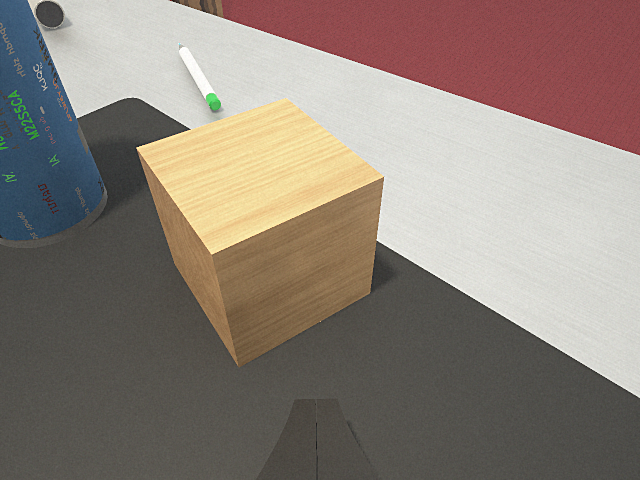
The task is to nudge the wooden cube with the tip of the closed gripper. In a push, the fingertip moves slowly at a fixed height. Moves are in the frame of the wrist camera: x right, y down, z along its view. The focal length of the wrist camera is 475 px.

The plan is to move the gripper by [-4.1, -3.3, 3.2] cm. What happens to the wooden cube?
It slides, and turns clockwise by about 30° (seen from above).

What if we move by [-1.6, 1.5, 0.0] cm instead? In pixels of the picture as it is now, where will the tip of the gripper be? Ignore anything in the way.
[259, 470]

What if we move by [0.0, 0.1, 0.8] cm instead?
[316, 410]
